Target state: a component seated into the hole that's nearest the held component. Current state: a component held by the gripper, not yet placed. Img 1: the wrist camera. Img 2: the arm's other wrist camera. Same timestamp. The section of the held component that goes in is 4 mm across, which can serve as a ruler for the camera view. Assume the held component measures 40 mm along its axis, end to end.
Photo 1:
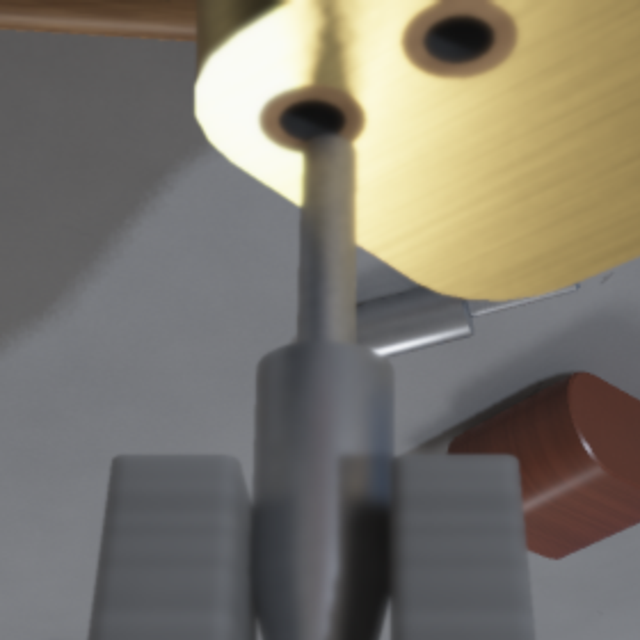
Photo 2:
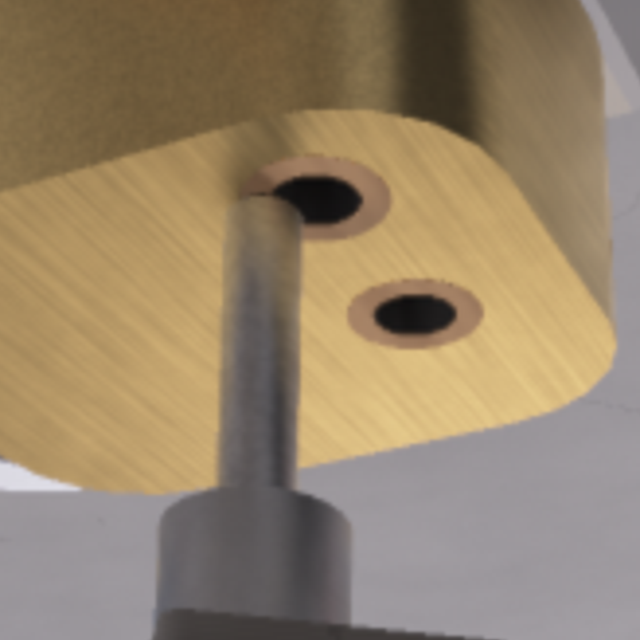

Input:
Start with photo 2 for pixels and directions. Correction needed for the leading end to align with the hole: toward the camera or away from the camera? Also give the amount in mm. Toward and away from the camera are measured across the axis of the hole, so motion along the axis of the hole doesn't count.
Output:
toward, 0.6 mm
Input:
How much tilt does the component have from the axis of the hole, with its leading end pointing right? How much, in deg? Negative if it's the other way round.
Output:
1
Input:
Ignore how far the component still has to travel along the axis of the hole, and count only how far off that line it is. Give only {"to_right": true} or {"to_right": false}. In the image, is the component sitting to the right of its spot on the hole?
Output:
{"to_right": false}
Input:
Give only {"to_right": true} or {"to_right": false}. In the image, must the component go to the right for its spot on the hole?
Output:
{"to_right": true}
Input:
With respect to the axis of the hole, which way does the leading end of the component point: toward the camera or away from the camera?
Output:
away
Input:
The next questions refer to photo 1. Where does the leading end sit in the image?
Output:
(329, 144)
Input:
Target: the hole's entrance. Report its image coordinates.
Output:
(312, 120)
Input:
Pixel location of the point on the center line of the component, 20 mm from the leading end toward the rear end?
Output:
(325, 400)
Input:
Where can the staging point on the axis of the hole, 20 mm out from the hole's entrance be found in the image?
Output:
(321, 375)
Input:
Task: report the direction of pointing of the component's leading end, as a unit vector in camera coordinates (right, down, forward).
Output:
[0.00, -0.96, 0.29]
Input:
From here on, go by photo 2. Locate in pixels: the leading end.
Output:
(263, 210)
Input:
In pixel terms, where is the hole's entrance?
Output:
(315, 200)
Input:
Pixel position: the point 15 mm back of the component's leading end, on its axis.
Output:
(257, 476)
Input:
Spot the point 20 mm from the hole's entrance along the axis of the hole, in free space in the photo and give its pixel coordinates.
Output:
(319, 570)
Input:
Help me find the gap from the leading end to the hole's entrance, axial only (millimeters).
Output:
0.2 mm
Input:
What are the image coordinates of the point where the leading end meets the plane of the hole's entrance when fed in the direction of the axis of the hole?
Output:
(263, 206)
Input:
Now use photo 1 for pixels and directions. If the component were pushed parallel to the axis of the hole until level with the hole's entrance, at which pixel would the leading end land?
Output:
(329, 142)
